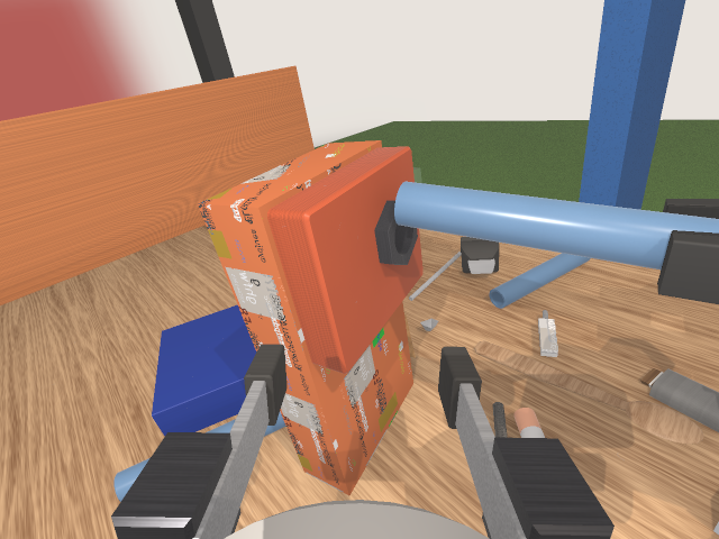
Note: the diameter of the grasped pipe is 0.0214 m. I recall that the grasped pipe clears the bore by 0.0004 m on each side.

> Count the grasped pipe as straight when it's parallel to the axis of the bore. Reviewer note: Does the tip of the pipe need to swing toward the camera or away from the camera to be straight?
The tip needs to swing 6.3° away from the camera.
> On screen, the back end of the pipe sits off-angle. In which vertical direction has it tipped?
Down
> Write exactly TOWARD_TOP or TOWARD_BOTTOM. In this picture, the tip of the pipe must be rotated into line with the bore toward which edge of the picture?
TOWARD_BOTTOM
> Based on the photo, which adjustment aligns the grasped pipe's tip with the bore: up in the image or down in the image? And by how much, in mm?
down, 15 mm
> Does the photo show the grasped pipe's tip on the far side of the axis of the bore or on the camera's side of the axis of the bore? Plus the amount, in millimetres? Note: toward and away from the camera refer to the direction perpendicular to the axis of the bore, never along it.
camera's side, 11 mm
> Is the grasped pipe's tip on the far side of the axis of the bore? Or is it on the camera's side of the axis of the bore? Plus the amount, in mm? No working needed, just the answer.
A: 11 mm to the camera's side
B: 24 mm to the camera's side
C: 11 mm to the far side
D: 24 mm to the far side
A
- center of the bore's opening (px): (404, 234)
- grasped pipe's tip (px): (402, 203)
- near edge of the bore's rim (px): (394, 234)
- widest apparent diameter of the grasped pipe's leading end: 44 px
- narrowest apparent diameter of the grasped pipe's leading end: 14 px
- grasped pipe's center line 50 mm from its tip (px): (509, 219)
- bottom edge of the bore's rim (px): (402, 255)
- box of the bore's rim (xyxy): [394, 213, 413, 255]
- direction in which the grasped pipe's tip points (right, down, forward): [-0.89, -0.21, 0.41]
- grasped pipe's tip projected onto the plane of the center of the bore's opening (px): (397, 203)
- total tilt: 8.1°
